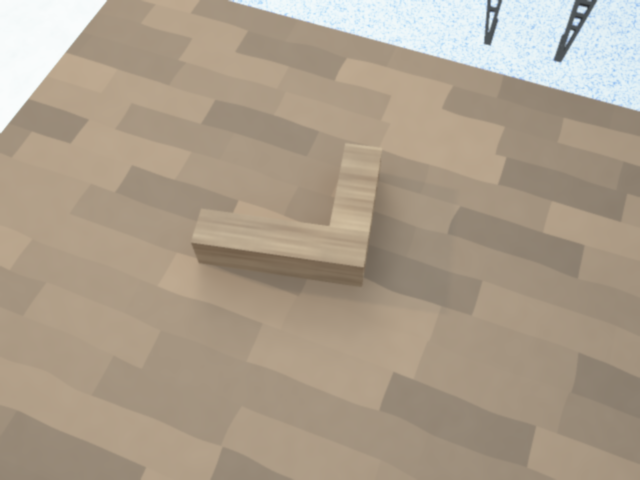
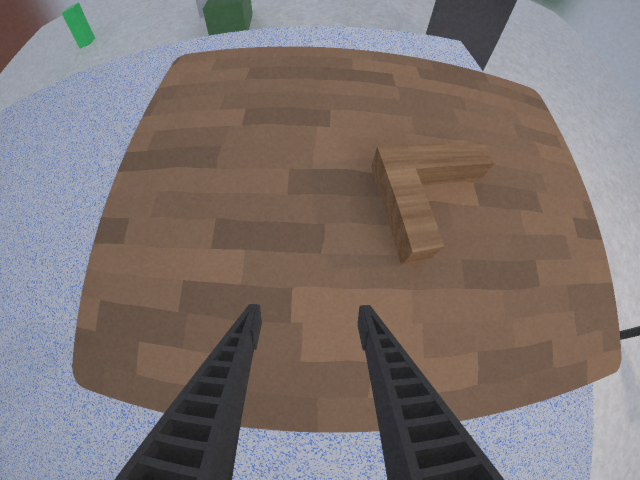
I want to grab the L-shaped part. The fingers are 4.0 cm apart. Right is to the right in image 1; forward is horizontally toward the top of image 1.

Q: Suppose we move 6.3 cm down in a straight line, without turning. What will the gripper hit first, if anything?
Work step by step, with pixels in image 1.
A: Path of the gripper's tip: (521, 53) to (499, 118)
Height above the table: 9.4 cm to 3.1 cm
Nothing is in the way.
Answer: Nothing
